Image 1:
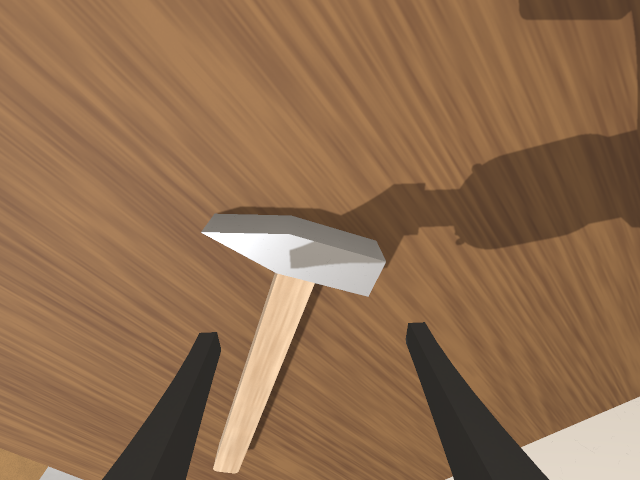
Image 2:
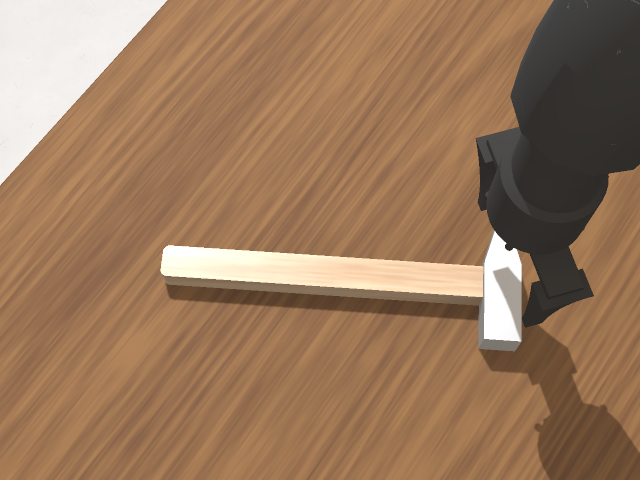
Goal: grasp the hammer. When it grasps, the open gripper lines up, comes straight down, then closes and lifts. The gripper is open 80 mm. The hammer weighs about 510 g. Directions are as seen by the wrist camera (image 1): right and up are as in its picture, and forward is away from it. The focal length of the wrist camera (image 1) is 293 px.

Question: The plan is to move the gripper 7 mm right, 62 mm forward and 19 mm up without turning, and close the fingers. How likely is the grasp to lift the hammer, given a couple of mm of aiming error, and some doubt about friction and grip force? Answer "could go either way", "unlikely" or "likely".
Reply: likely
